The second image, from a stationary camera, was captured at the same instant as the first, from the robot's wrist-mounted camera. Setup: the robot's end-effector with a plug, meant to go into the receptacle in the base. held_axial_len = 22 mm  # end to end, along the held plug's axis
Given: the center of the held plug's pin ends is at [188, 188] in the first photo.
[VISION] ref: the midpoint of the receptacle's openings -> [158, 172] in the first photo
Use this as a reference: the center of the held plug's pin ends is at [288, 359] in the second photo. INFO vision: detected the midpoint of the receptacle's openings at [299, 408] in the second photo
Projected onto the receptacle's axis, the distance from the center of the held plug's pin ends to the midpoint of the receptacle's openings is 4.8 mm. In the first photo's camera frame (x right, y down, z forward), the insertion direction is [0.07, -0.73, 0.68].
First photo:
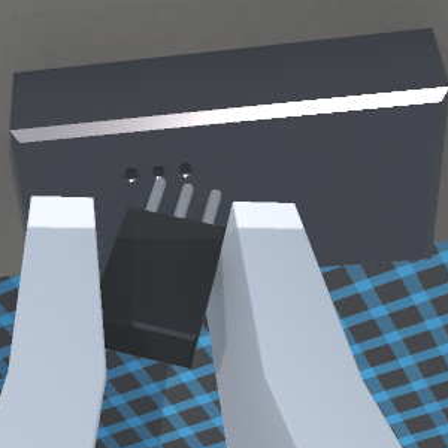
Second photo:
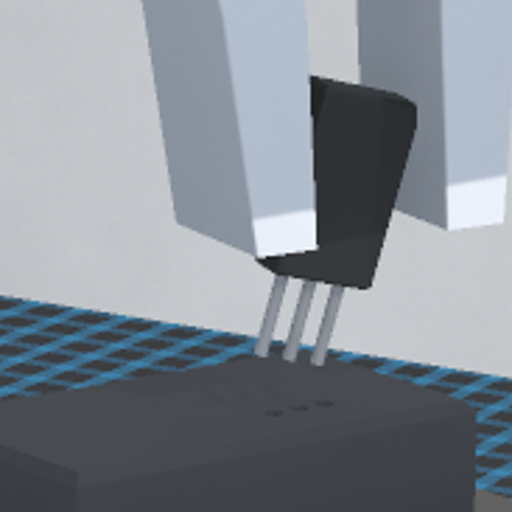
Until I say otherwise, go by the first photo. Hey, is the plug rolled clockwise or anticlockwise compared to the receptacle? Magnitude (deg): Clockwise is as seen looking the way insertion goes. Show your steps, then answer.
Across its tip, its midline runs from [155, 181] to [220, 194]
Matched to the receptacle, that would run from [155, 186] to [221, 189]
So it's rolled about 12° clockwise
=> 12 degrees clockwise

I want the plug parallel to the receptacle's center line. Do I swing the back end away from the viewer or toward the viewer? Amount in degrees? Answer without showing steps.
7 degrees away

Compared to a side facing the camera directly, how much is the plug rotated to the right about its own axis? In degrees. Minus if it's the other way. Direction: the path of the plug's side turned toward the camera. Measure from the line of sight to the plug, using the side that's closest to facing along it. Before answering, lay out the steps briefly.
Across its tip, its midline runs from [155, 181] to [220, 194]
Square to the camera, that would run from [156, 178] to [220, 197]
So it's rolled about 5° to the left
=> -5

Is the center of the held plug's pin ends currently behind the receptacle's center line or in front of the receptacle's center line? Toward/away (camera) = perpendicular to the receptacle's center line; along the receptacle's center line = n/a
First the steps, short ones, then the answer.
The first photo: tip at [188, 188], receptacle at [158, 172]
The second photo: tip at [288, 359], receptacle at [299, 408]
Let g be the gap along the axis, d the offset away from the first photo's camera, and s the offset to the right in the first photo
s ≈ 2.6 mm
In the first photo it looks 1.6 mm out along the axis: 0.64 g + 0.77 d - 0.01 s = 1.6
In the second photo it looks 3.8 mm out along the axis: 0.97 g + 0.2 d - 0.17 s = 3.8
Solving: g = 4.8 mm, d = -1.8 mm
=> in front

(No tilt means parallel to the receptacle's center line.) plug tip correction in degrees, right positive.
-12

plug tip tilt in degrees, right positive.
12
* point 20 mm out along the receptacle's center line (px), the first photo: [166, 324]
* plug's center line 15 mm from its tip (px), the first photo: [156, 287]
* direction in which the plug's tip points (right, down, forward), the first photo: [0.30, -0.63, 0.72]
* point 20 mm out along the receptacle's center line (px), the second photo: [303, 159]
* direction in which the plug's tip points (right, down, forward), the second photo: [-0.32, 0.92, 0.21]
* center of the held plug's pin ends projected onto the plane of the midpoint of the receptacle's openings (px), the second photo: [287, 418]
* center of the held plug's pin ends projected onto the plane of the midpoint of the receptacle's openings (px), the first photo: [185, 155]

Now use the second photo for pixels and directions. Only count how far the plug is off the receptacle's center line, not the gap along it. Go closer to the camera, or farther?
Farther.

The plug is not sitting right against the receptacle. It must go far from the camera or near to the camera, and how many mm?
Far from the camera, by 3.1 mm.
